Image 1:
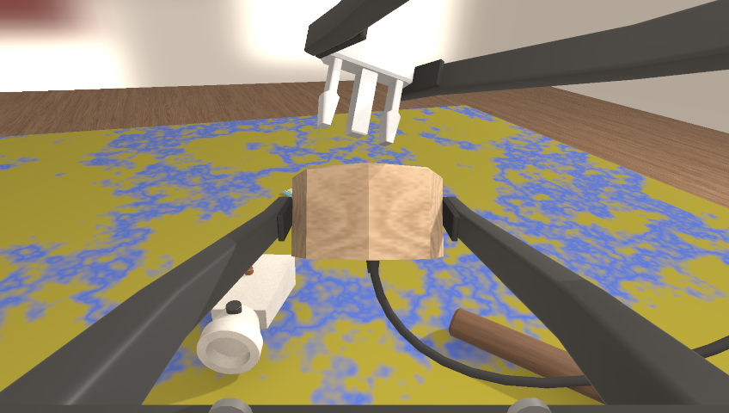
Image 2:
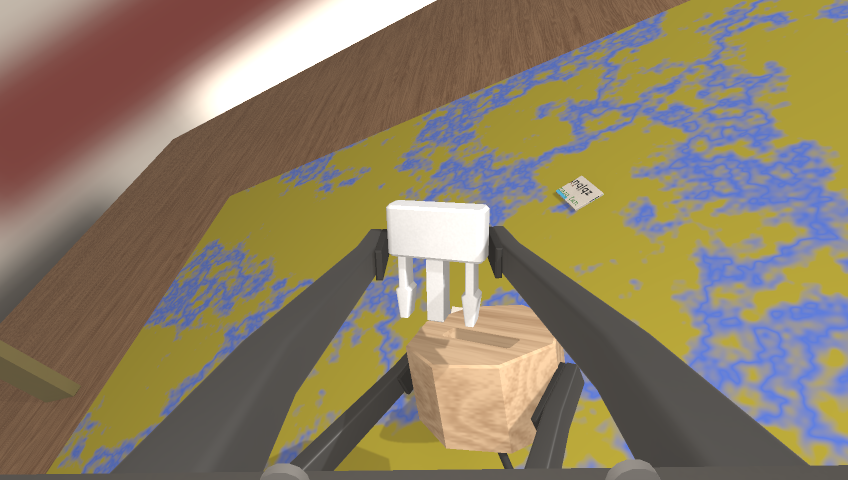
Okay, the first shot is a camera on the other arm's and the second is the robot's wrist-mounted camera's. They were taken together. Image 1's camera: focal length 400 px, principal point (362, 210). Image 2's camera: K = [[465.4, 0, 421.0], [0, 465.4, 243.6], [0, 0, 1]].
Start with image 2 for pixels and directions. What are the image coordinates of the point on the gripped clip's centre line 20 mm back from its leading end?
(437, 264)

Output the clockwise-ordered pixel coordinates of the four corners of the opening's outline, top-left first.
(440, 335), (453, 327), (521, 339), (508, 348)

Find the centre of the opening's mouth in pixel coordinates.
(479, 337)

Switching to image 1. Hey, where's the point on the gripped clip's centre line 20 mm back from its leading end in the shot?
(365, 81)

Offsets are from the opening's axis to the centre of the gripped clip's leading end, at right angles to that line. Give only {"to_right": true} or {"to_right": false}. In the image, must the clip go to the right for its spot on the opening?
{"to_right": true}

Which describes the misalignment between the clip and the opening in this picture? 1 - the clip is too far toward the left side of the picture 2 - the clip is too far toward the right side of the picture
1

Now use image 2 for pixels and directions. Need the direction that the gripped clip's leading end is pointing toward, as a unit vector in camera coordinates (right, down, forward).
[0.03, 0.95, 0.30]

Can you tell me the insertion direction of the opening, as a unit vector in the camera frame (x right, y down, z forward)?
[0.17, 0.97, 0.19]

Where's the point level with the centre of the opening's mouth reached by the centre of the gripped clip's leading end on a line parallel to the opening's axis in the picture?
(444, 348)

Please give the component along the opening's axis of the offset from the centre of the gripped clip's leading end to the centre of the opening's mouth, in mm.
11.9

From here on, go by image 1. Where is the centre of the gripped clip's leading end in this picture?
(355, 135)

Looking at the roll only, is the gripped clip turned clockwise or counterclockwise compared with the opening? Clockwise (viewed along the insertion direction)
counterclockwise

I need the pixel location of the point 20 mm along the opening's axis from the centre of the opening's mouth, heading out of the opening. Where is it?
(372, 123)

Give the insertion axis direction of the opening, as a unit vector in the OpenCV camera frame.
[0.00, 1.00, -0.07]

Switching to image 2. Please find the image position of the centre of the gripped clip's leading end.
(438, 317)

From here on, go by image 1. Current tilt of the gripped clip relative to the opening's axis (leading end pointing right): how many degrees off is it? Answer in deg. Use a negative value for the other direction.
-10

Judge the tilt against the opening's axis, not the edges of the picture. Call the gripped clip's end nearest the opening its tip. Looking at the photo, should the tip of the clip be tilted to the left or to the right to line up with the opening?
To the right.

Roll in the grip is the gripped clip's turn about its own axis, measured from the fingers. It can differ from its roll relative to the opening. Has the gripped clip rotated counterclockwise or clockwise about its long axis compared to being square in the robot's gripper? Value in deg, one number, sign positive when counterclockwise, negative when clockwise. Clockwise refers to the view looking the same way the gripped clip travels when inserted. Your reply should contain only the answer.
-19

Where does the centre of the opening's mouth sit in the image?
(372, 174)

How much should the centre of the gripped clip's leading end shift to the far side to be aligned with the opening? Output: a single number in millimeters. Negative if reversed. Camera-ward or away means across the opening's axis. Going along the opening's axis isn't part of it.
12.7

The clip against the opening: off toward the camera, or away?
toward the camera

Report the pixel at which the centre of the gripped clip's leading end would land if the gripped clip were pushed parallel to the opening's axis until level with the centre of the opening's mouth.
(355, 168)

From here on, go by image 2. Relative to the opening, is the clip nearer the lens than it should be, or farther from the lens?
Nearer

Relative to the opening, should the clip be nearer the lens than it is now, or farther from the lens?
Farther
